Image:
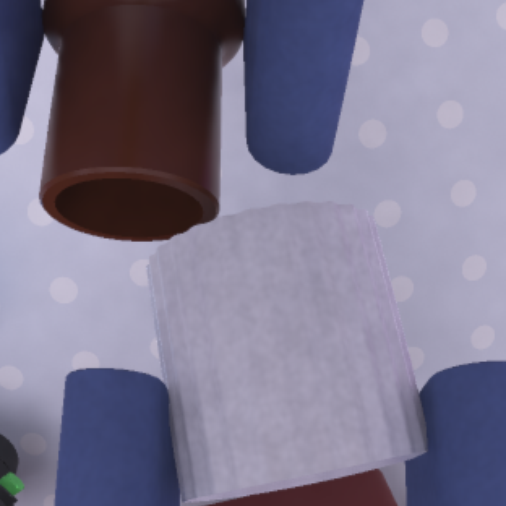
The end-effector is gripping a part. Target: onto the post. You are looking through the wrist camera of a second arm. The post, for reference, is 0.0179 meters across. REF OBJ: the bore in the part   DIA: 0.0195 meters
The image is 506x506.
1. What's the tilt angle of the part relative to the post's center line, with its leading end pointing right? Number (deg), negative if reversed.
-11
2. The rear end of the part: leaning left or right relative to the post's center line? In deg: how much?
right, 11 degrees
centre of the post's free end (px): (128, 210)
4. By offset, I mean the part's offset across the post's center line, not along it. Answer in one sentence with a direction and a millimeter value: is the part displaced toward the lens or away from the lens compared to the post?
It is displaced 1.8 mm away from the lens.
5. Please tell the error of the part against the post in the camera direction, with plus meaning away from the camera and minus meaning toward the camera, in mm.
+1.8 mm
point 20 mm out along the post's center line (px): (115, 412)
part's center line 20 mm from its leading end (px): (302, 450)
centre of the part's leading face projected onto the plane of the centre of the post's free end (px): (261, 221)
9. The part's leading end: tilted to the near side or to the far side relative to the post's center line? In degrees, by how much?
0 degrees
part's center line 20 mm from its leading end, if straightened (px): (261, 454)
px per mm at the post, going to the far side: 4.0
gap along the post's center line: 3.2 mm
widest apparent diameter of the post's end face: 181 px
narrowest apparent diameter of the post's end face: 71 px
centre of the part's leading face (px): (262, 251)
